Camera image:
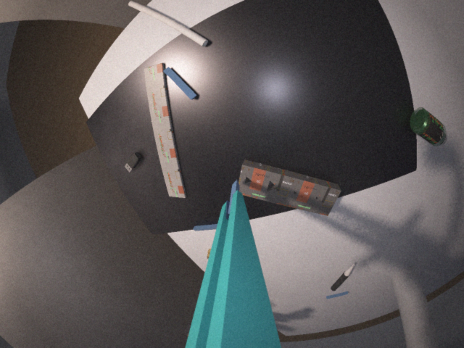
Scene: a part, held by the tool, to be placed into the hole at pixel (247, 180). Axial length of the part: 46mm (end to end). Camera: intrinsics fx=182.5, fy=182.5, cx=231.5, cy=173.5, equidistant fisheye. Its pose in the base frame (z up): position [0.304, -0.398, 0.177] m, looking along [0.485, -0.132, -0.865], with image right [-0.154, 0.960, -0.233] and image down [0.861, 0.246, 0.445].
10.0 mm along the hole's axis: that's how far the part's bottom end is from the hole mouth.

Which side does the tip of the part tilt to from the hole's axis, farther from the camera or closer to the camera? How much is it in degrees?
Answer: 4° farther

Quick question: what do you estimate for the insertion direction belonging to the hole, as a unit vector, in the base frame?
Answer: [0.00, 0.00, -1.00]

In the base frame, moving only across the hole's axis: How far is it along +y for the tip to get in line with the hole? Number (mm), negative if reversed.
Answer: +10.1

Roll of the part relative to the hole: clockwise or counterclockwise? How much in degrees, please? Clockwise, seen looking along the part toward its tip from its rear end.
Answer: Can't tell exactly from this view: somewhere between 48° clockwise and 10° clockwise. A closer look or another angle would help.

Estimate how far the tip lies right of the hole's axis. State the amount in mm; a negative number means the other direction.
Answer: -10.0

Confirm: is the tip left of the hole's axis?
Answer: yes

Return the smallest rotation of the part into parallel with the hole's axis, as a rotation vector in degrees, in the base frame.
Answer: [9, 2, 0]

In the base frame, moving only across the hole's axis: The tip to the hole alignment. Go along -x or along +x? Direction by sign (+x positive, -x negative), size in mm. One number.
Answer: -0.4

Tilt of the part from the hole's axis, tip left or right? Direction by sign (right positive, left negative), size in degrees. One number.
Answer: -8

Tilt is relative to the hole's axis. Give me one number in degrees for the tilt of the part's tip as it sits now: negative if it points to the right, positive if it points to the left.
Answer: +8°
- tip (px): (236, 183)
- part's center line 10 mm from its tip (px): (235, 188)
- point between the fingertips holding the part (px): (232, 198)
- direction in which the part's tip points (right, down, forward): [0.08, -0.44, 0.89]
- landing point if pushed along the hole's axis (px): (238, 178)
